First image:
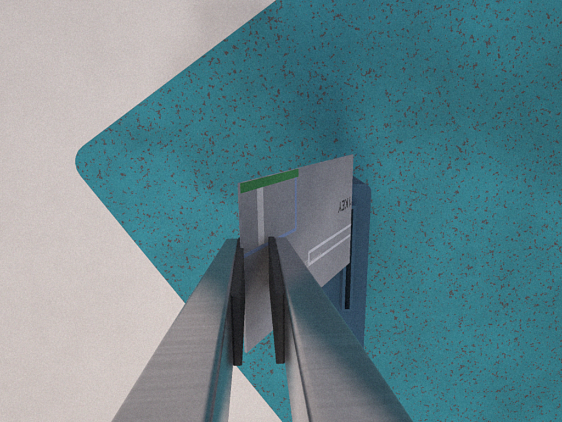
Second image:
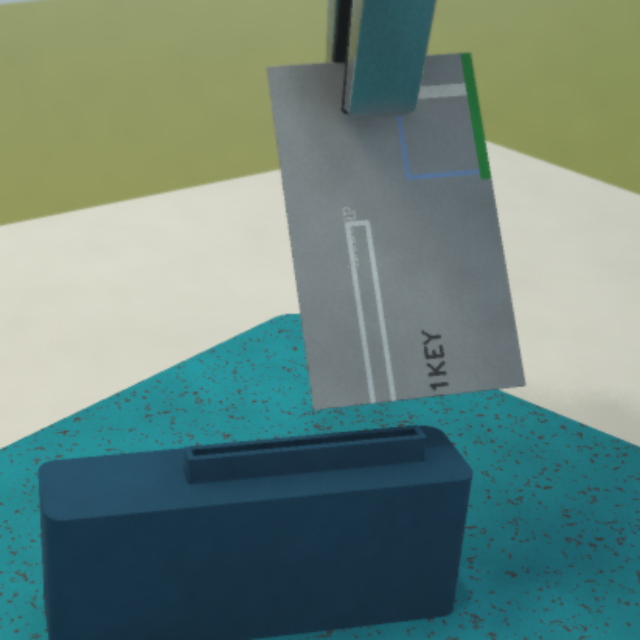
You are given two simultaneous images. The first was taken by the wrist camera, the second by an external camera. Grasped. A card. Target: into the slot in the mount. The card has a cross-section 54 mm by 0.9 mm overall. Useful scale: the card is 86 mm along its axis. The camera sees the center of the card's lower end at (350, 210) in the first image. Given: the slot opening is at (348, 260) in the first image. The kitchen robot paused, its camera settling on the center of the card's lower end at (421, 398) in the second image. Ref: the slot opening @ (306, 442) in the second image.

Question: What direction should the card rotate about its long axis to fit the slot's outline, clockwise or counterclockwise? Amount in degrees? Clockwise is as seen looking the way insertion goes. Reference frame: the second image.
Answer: 0.0 deg

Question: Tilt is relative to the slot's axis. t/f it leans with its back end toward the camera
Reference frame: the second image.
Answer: false

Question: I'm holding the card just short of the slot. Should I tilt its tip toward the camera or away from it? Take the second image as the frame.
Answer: Away from the camera.

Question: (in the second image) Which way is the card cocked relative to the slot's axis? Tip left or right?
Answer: right

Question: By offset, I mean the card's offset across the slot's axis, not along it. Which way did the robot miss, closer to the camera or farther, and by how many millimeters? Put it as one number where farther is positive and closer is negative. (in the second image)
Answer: +12.8 mm

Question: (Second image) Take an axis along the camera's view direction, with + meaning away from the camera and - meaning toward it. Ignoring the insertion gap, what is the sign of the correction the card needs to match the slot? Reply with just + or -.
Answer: -
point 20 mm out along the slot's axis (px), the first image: (357, 275)
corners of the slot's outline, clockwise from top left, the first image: (348, 208), (353, 208), (349, 309), (344, 309)
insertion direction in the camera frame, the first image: [-0.02, -0.23, 0.97]
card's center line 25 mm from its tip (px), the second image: (405, 296)
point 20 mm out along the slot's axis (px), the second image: (311, 369)
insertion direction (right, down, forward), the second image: [0.01, 0.91, 0.41]
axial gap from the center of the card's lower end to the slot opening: 8.3 mm
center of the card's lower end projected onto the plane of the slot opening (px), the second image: (417, 427)
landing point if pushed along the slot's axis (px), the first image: (347, 206)

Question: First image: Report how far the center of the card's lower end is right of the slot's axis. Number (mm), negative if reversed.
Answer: -2.0
